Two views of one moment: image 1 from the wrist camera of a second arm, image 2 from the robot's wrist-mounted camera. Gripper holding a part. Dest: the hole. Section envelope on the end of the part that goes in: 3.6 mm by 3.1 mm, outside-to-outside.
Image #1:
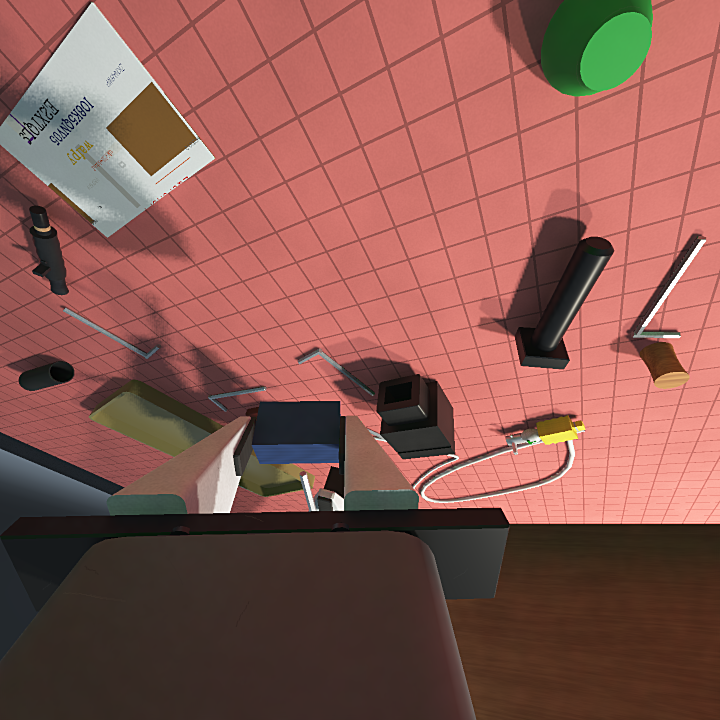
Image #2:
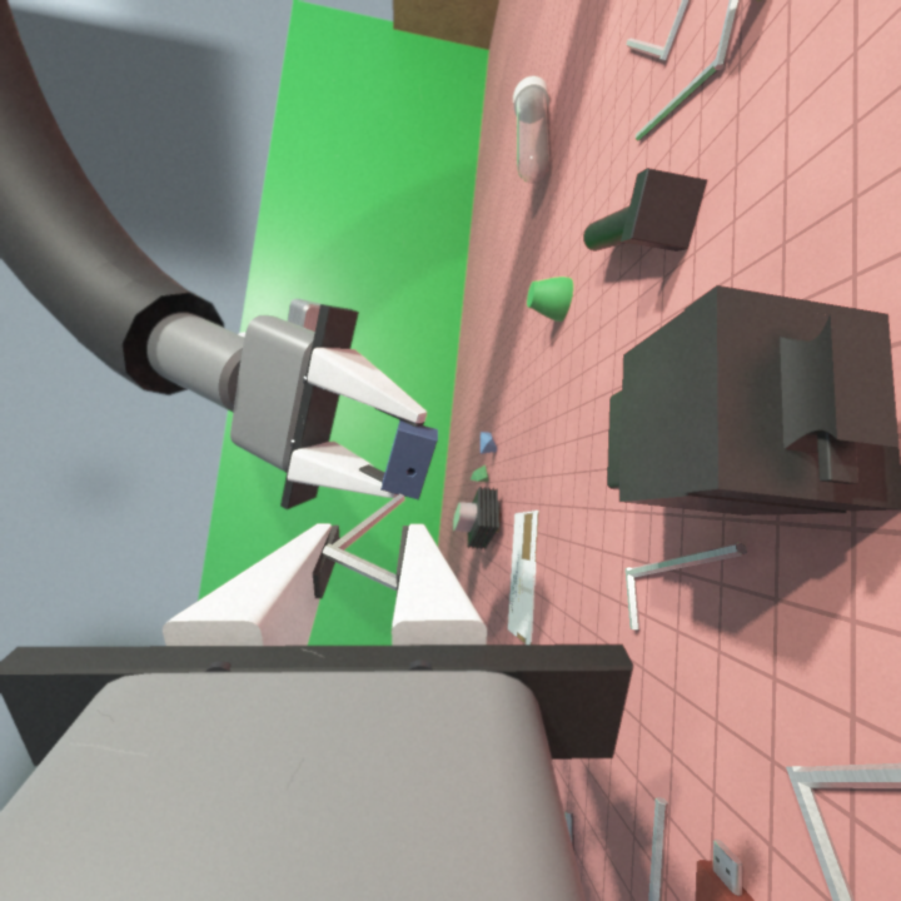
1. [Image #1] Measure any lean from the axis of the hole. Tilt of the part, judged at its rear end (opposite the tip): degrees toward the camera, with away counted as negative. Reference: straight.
18.3°

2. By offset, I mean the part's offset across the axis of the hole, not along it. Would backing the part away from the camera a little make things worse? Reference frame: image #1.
No

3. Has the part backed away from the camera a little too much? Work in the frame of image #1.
No

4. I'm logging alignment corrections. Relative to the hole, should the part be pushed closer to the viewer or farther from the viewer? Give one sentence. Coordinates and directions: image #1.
It should be pushed farther from the viewer.

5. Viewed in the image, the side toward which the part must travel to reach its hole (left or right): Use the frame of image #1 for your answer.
Right

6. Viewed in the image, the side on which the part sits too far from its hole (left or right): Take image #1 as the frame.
Left
